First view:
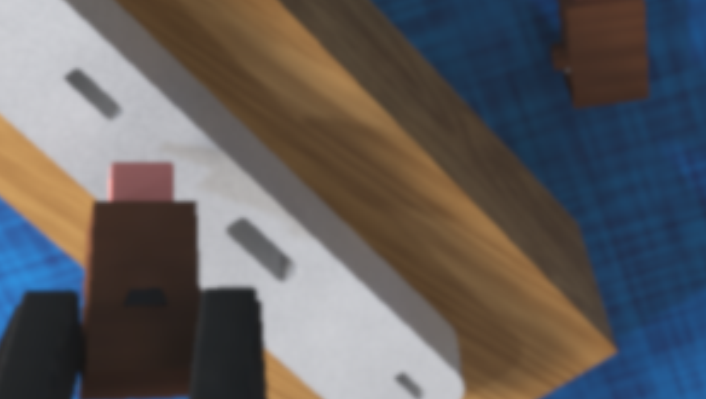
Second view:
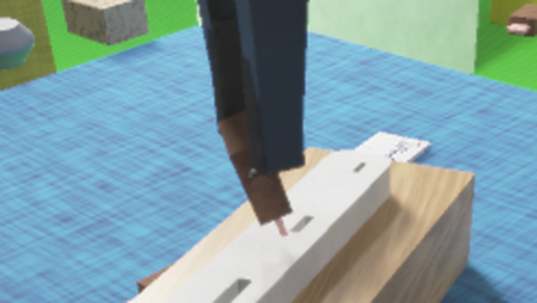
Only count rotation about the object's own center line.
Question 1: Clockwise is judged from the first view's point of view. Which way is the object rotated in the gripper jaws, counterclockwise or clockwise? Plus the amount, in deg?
Clockwise, 13°

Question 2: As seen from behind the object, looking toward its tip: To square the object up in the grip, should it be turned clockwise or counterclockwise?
Counterclockwise

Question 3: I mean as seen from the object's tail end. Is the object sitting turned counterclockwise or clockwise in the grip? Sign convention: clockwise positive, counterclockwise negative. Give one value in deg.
13

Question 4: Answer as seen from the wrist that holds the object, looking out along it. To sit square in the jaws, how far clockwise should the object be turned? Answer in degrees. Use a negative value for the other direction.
-13
